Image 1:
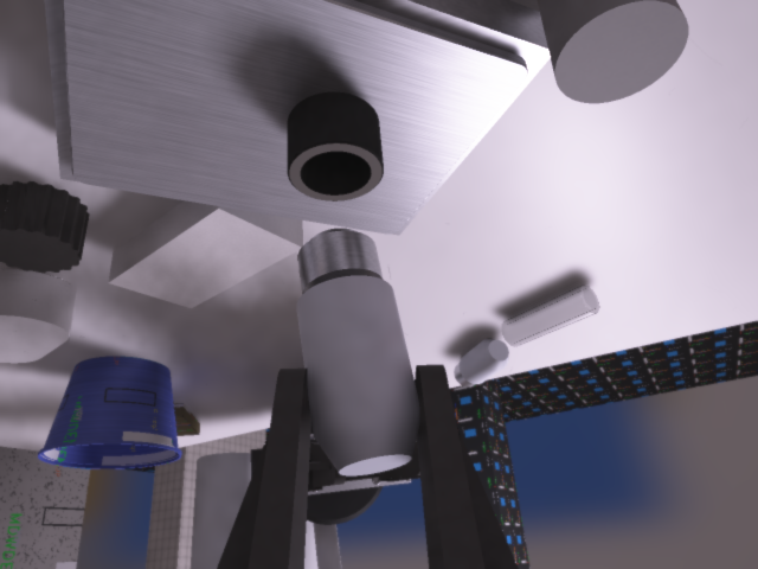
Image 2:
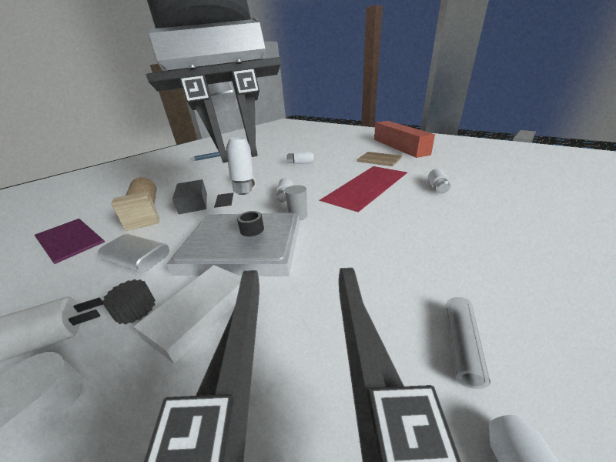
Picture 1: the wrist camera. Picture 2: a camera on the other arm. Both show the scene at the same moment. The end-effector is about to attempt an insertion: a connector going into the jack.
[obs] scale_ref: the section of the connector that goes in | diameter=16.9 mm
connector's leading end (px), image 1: (335, 244)
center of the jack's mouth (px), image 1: (336, 174)
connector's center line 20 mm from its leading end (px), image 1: (350, 327)
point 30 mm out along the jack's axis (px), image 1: (341, 286)
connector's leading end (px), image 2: (242, 192)
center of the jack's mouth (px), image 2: (249, 216)
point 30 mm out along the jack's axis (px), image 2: (242, 186)
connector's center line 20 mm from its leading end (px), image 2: (240, 170)
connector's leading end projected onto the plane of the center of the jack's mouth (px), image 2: (247, 214)
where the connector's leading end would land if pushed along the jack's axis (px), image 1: (331, 160)
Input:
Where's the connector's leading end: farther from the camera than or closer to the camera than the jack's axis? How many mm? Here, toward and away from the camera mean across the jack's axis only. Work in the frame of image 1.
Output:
5 mm closer
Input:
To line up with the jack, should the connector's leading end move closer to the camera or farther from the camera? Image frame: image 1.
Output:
farther
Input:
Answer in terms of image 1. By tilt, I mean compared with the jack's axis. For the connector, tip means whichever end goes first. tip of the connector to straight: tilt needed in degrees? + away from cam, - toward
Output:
-2.9°
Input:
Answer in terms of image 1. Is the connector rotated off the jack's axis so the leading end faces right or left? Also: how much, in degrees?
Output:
6.3° left
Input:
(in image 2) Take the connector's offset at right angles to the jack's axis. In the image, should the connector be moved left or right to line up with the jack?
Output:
Right
